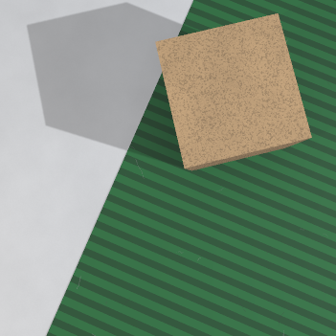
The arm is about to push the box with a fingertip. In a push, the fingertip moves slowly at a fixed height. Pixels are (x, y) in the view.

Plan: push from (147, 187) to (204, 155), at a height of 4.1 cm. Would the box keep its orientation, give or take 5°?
No
